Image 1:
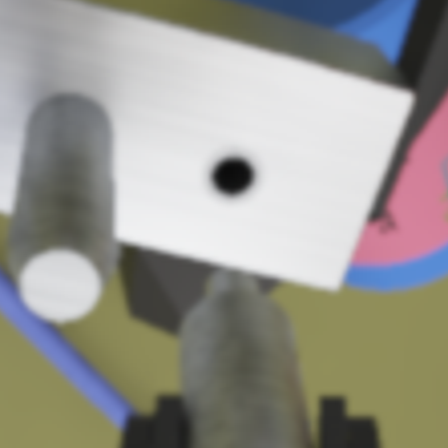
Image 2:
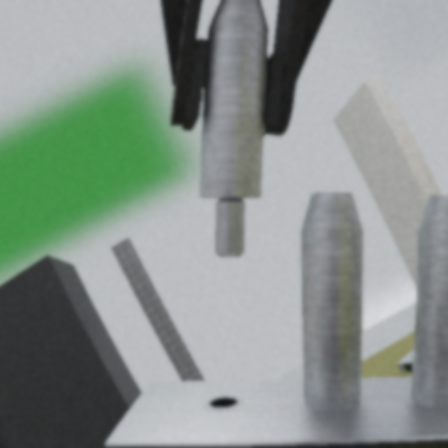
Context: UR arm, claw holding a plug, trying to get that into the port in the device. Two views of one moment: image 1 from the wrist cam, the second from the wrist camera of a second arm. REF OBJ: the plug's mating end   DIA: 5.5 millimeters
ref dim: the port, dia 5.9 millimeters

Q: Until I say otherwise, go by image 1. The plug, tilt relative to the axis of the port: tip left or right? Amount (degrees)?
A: 3 degrees right
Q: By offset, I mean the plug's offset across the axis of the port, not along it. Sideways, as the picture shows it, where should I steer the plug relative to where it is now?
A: Further right
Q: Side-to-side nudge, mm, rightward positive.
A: 3.1 mm
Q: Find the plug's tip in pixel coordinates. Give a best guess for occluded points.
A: (231, 284)
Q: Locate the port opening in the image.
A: (233, 175)
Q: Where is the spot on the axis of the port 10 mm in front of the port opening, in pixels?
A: (241, 208)
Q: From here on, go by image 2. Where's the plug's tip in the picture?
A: (229, 257)
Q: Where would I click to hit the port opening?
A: (223, 402)
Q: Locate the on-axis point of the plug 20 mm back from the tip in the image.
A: (232, 149)
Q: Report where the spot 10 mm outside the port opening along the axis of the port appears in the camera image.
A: (219, 354)
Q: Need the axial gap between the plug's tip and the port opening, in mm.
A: 28.4
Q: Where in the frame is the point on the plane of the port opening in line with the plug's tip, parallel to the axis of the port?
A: (238, 399)
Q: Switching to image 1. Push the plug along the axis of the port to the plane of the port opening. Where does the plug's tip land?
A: (208, 179)
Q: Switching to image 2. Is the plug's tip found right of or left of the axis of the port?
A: Right
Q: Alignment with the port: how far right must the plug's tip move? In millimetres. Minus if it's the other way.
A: -3.0
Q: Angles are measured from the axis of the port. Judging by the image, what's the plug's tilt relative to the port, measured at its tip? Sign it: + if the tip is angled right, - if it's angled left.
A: -3°
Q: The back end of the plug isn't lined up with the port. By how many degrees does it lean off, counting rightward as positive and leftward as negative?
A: +3°
